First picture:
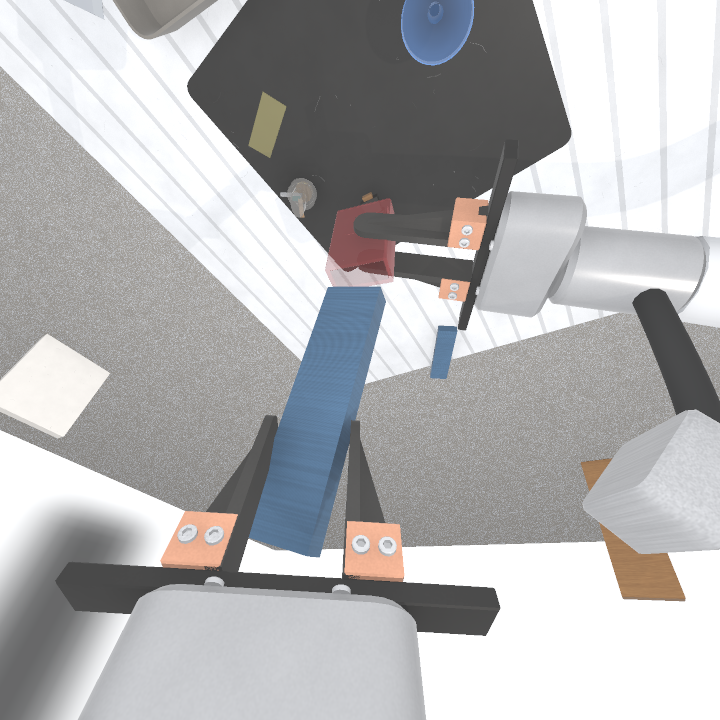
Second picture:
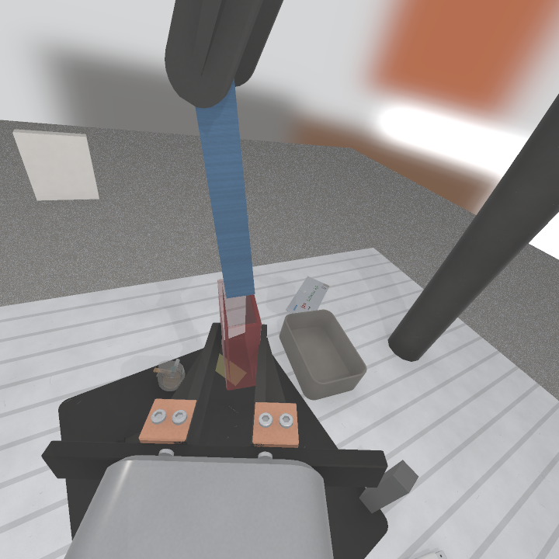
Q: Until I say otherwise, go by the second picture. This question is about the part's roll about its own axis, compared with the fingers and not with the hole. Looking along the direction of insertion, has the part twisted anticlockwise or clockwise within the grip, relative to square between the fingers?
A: anticlockwise
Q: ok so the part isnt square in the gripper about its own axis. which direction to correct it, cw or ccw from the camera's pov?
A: cw
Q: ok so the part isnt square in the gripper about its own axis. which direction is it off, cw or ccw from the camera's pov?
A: ccw
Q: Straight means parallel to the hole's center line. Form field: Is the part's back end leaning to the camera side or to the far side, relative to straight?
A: The back end leans 10° to the far side.
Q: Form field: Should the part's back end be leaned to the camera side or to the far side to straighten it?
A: The back end should be leaned 10° to the camera side.
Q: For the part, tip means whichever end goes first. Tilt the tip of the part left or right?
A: Left
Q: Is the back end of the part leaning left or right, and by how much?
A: Left, 6°
